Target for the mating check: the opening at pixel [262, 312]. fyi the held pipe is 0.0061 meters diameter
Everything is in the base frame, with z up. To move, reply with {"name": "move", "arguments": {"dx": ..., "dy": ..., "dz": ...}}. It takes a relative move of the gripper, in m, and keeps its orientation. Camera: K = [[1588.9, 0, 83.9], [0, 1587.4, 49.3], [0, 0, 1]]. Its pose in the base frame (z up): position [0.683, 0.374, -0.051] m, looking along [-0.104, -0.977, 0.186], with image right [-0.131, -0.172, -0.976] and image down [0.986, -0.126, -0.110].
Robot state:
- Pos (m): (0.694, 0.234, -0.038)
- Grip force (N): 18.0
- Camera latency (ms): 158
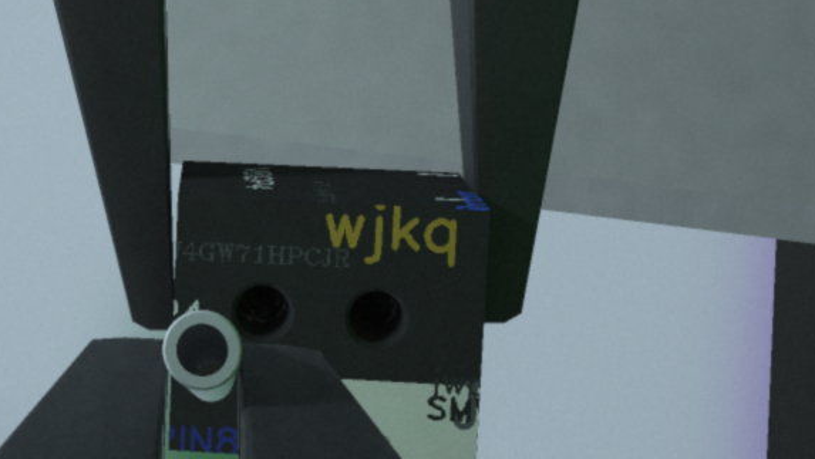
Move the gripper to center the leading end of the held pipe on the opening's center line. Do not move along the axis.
{"name": "move", "arguments": {"dx": -0.003, "dy": 0.000, "dz": -0.007}}

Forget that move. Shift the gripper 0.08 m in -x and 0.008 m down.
{"name": "move", "arguments": {"dx": -0.080, "dy": 0.000, "dz": -0.008}}
